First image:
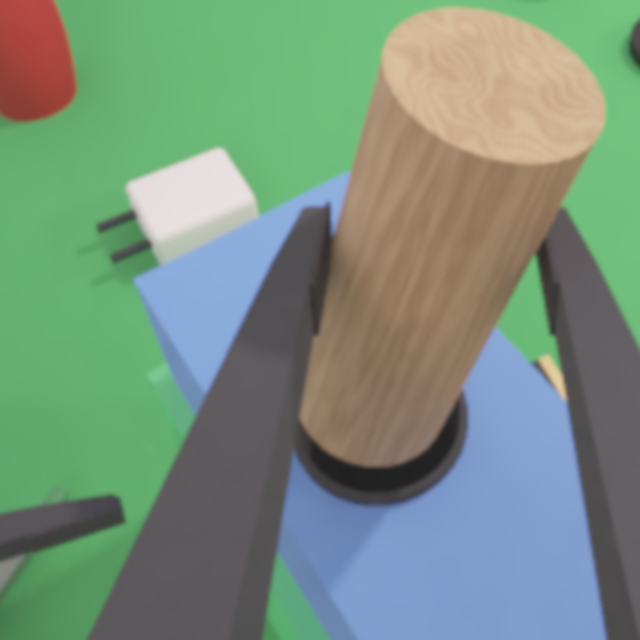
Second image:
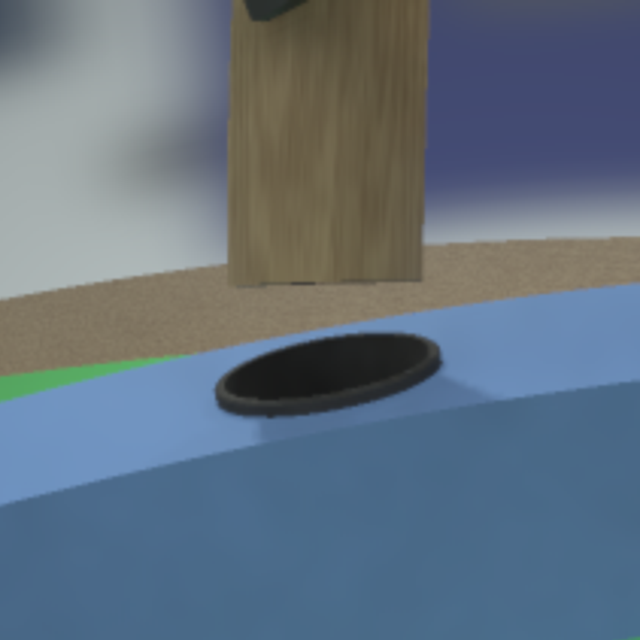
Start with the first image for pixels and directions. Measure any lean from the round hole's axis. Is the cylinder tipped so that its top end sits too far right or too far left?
right
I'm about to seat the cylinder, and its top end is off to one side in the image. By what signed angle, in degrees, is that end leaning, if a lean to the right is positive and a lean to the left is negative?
14°
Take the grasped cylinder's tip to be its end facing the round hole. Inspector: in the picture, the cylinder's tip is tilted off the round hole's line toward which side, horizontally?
Left
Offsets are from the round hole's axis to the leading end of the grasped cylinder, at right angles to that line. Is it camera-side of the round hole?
Yes.
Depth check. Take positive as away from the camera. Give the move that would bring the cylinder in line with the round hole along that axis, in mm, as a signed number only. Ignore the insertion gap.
+3
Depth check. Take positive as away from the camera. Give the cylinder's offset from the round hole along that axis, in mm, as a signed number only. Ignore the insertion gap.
-3
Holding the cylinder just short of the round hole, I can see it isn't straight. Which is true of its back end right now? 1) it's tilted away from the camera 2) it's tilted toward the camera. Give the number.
2
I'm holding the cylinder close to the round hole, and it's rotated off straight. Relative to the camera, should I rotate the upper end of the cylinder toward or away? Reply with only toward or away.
away
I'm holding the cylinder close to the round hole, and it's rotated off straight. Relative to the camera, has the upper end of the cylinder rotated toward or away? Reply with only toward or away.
toward
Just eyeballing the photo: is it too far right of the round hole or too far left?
It's too far left.
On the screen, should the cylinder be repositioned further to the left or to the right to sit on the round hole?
It should be repositioned further to the right.
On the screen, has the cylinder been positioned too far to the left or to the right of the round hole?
It has been positioned too far to the left.
